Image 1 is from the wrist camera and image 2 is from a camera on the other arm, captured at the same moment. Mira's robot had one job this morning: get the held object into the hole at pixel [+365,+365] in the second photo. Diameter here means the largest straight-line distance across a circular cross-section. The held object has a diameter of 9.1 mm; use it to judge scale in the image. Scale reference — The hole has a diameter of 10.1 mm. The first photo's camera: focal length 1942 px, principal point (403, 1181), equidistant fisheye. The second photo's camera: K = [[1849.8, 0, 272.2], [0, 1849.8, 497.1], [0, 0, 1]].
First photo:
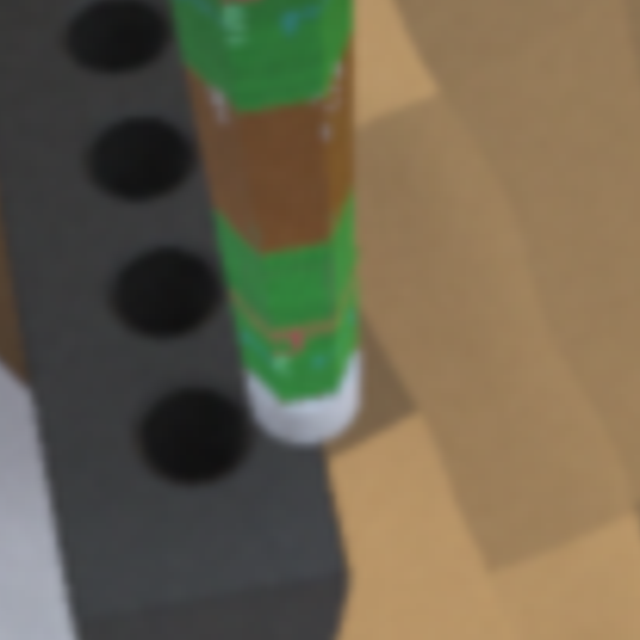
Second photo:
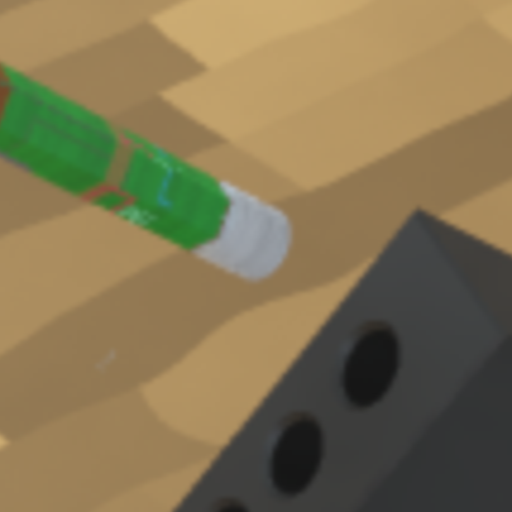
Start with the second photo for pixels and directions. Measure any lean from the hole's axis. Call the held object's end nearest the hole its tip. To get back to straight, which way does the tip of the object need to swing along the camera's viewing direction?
Toward the camera
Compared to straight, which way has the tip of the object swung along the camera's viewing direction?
Away from the camera
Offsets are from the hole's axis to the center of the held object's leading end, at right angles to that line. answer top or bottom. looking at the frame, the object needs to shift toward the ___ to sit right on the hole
bottom
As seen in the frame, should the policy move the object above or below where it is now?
Below
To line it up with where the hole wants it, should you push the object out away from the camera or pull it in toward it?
Pull in
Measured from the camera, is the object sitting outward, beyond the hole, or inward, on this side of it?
Outward
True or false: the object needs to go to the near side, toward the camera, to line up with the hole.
True
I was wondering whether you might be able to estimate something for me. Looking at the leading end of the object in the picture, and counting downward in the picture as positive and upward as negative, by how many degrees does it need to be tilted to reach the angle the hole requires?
-2°
